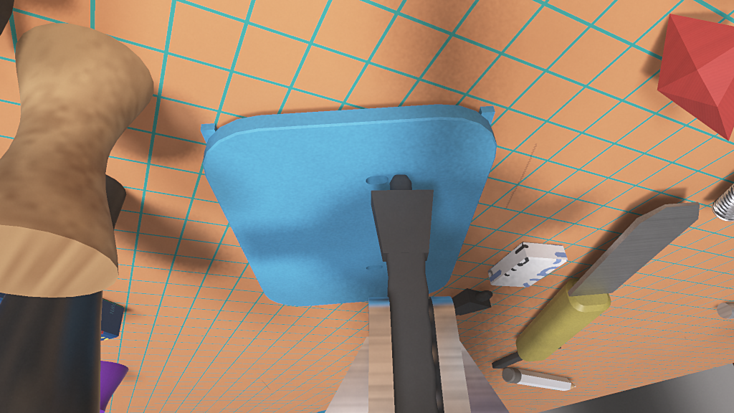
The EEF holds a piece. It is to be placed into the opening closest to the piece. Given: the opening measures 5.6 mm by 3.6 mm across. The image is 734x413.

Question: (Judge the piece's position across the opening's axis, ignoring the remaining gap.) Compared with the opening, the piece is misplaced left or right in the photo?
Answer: Right
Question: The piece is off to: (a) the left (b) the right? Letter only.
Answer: b
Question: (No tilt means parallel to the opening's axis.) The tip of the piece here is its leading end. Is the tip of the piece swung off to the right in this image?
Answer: Yes.
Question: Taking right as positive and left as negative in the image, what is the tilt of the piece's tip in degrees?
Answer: 4°
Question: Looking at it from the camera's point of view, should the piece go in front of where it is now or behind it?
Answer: behind
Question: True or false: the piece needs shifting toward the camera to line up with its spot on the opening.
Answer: False
